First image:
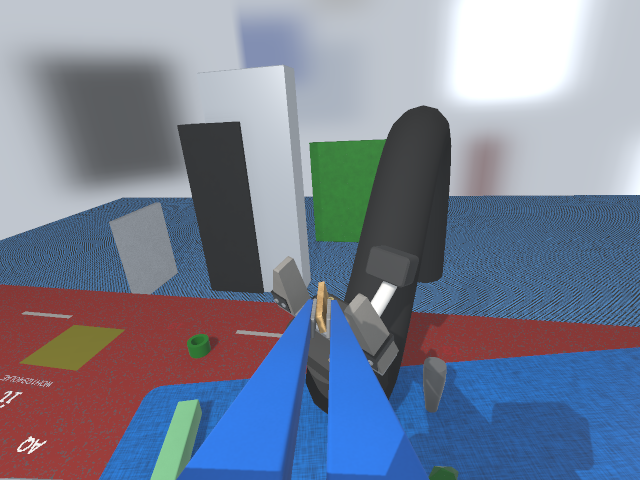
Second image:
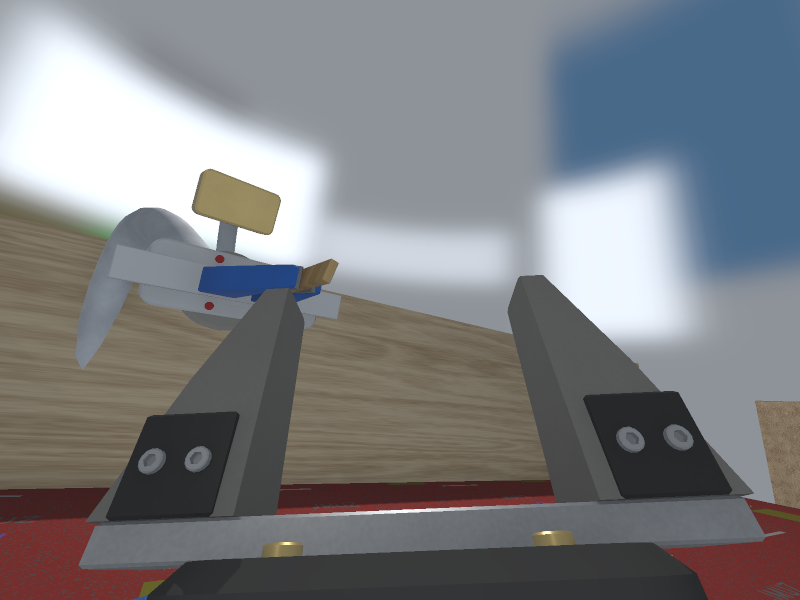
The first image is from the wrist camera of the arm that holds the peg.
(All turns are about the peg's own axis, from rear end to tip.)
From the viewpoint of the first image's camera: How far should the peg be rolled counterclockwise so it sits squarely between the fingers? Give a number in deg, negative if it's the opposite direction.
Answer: -15
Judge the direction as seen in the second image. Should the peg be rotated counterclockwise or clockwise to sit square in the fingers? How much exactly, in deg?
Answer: Counterclockwise, 15°
